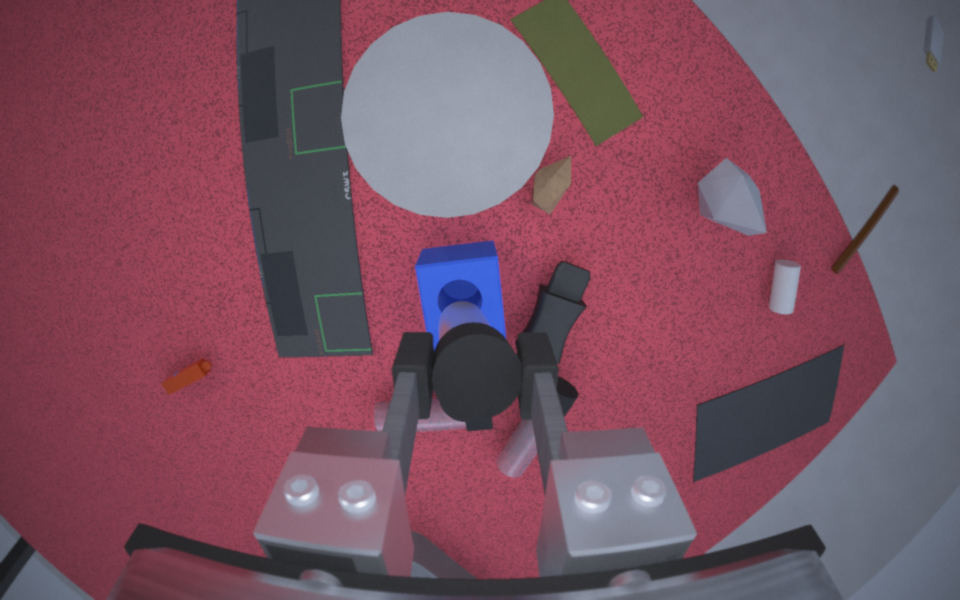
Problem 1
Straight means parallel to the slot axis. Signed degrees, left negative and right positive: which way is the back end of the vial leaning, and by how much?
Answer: +4°
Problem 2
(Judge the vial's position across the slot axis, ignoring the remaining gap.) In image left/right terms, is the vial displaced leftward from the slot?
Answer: No
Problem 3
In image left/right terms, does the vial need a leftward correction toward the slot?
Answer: Yes
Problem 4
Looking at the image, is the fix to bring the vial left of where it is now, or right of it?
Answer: The fix is to bring it left.
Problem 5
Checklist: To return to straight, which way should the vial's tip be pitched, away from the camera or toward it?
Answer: The tip should be pitched 12° toward the camera.
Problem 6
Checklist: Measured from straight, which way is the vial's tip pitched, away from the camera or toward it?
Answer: The tip is pitched 12° away from the camera.
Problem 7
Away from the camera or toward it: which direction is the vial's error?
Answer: Away from the camera.
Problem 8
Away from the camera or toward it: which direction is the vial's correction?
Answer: Toward the camera.
